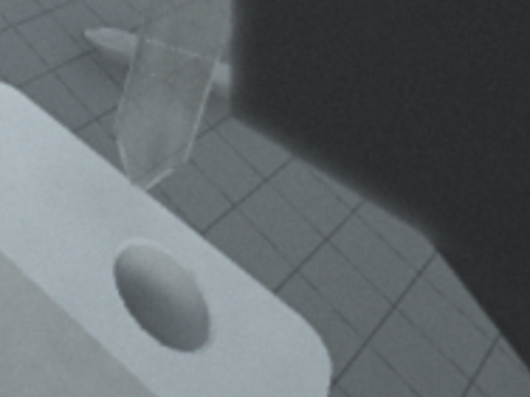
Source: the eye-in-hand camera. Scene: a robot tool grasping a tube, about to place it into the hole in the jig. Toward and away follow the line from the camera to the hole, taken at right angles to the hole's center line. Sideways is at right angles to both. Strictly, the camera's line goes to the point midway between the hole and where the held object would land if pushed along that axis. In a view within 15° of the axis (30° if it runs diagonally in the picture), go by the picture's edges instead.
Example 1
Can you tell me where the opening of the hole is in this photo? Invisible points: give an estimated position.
(163, 293)
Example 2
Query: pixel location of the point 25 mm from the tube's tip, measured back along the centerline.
(179, 39)
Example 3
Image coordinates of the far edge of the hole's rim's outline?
(185, 266)
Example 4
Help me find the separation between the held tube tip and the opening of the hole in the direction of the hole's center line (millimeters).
2 mm
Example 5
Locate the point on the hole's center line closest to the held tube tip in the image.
(172, 284)
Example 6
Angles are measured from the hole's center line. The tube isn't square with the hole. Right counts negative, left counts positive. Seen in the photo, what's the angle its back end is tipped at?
14°
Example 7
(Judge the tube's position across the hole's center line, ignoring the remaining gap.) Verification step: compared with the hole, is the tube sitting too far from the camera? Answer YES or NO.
YES
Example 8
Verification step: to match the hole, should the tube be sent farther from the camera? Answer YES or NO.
NO
